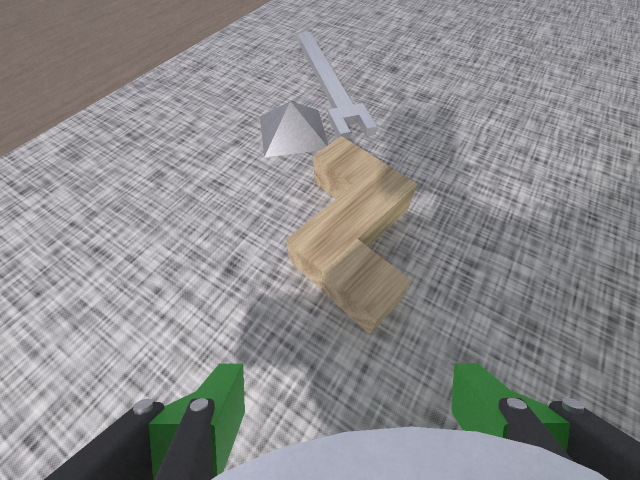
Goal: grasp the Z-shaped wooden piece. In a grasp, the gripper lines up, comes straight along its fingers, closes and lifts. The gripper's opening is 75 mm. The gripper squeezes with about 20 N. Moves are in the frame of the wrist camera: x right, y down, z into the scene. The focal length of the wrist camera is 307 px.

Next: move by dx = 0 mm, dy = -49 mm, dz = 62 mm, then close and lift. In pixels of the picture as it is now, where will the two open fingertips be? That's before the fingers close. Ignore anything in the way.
(271, 247) and (405, 246)

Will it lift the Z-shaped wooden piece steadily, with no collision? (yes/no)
yes
